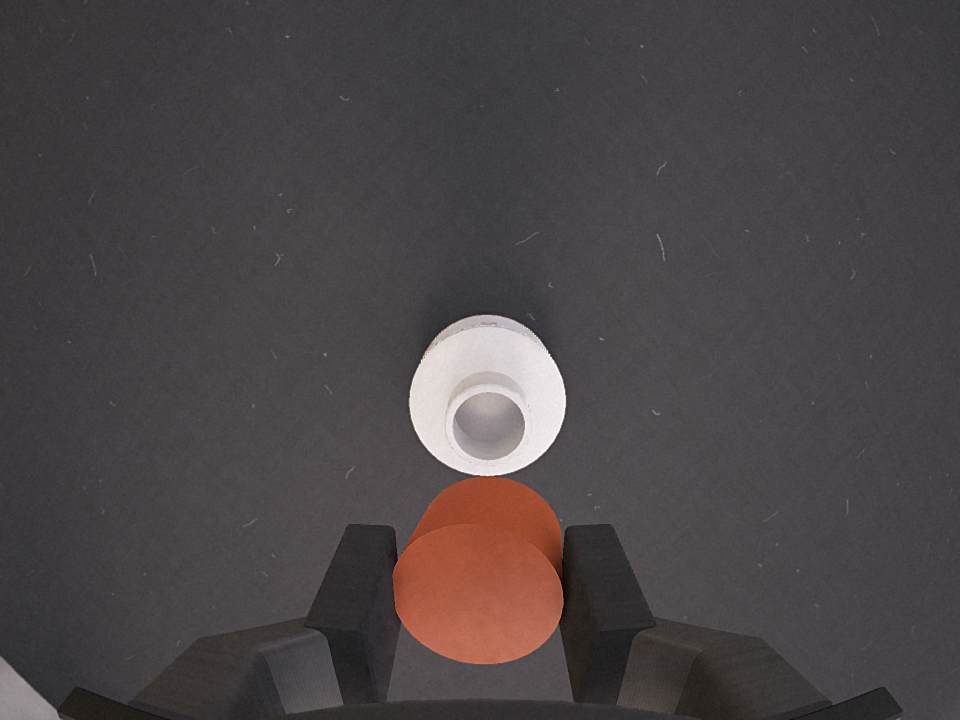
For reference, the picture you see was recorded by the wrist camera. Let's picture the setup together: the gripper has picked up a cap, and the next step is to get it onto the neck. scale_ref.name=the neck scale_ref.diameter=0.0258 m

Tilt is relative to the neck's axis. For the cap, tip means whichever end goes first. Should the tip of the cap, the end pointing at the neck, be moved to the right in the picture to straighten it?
No

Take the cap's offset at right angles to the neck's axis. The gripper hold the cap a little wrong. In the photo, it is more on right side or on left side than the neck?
Left side

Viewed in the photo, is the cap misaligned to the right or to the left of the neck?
Left

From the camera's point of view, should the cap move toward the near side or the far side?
Toward the near side.

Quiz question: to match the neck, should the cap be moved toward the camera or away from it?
Toward it

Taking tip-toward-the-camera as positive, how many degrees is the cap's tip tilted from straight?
-6 degrees
